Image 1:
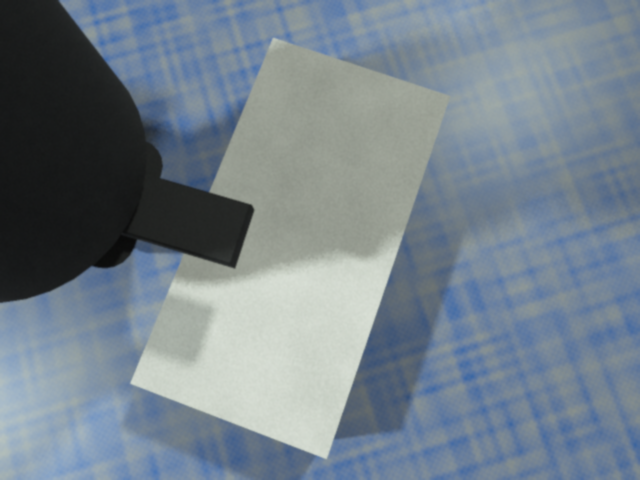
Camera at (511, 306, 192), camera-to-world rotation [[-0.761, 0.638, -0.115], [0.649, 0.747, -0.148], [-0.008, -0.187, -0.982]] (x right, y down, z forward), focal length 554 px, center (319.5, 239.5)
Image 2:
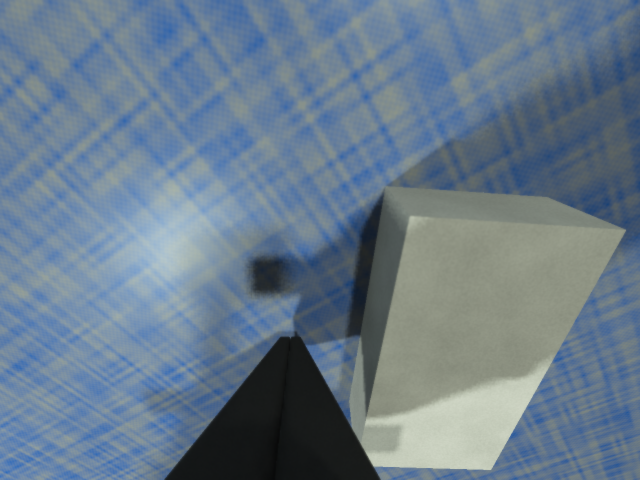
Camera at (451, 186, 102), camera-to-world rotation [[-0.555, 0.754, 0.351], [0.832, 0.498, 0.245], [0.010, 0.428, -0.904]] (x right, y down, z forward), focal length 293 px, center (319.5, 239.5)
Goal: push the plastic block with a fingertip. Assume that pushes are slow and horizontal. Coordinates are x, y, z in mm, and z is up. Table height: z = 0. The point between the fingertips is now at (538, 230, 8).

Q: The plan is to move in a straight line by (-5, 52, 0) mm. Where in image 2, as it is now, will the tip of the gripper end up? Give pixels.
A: (392, 388)

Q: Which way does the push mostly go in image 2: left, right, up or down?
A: right

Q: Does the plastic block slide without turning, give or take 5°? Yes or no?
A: No
